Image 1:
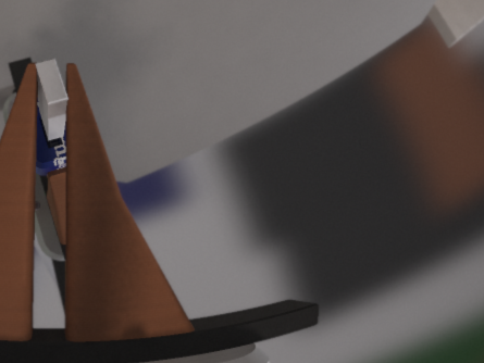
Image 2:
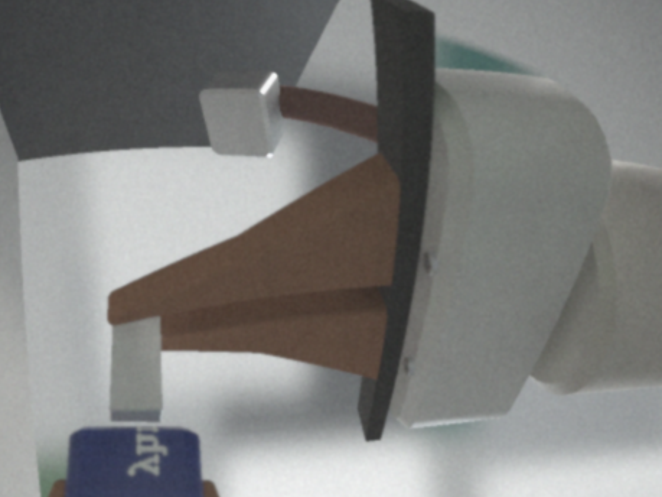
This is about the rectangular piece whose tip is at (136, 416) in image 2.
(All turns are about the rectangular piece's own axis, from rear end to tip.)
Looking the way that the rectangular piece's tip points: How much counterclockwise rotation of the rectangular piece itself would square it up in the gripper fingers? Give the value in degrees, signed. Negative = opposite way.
-17
